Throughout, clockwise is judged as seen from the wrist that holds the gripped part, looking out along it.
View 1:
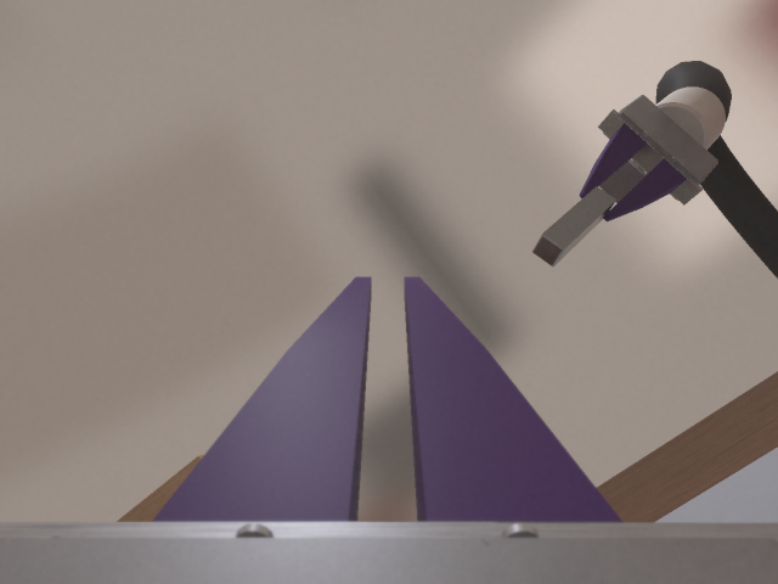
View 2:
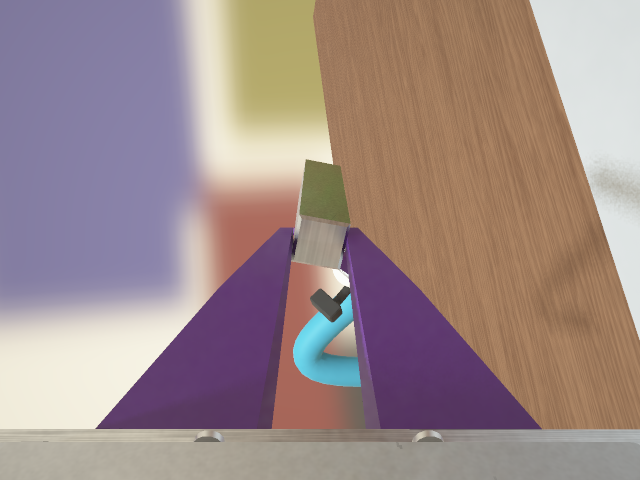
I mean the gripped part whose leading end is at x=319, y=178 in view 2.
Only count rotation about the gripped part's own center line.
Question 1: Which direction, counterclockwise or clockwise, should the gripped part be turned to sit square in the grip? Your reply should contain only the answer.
counterclockwise

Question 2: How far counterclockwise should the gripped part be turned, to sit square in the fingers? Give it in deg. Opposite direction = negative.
11
